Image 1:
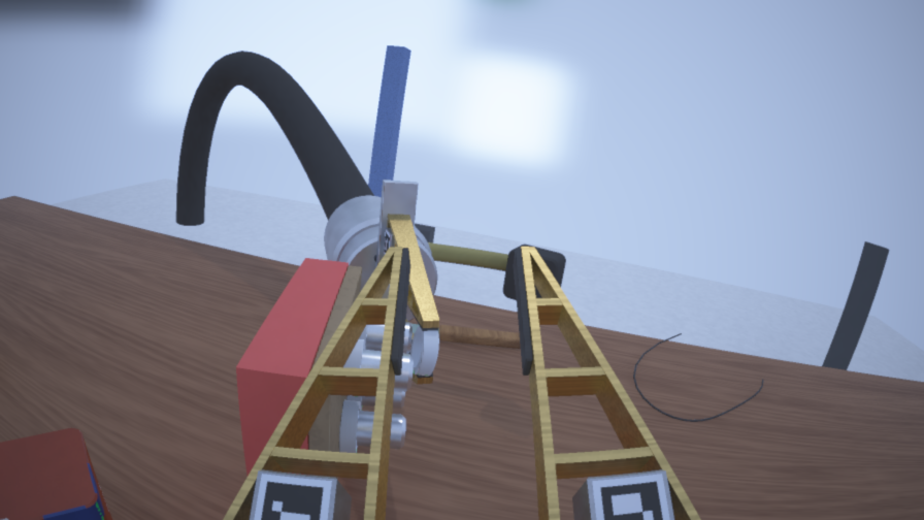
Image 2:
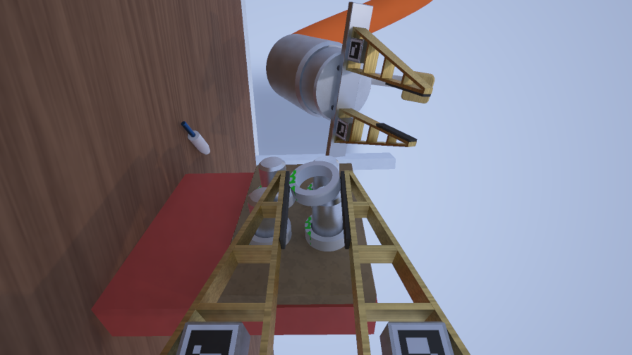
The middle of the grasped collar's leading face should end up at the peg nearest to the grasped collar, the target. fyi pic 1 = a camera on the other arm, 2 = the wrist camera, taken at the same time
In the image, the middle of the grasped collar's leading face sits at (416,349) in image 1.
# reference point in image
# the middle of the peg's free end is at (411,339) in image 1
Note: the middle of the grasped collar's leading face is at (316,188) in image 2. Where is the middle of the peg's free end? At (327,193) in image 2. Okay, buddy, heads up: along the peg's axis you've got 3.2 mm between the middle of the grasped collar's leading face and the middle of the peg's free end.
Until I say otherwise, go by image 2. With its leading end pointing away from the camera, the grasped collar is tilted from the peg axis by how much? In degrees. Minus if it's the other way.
8
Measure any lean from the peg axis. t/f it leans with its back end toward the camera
true
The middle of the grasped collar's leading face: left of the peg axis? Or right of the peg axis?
Left
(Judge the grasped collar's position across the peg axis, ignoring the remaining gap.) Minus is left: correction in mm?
5.1 mm
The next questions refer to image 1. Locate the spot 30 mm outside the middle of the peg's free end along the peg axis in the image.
(474,344)
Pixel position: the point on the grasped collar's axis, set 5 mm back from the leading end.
(426,350)
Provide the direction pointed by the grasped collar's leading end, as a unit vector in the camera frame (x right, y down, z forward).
[-0.93, -0.20, -0.31]
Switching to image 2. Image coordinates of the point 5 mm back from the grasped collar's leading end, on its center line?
(314,180)
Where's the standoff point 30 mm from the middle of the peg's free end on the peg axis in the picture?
(326,136)
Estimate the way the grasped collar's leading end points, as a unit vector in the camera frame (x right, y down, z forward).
[0.17, 0.74, 0.66]
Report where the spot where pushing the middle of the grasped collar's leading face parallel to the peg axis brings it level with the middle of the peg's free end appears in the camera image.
(316,193)
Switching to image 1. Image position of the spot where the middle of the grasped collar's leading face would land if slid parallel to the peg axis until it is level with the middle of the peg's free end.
(409,348)
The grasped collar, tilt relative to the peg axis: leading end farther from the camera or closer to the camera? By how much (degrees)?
Closer, 11 degrees
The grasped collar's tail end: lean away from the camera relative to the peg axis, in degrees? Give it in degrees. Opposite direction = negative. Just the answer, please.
11
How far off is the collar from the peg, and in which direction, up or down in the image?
4.6 mm down
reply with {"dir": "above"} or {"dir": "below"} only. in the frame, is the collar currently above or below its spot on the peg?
{"dir": "below"}
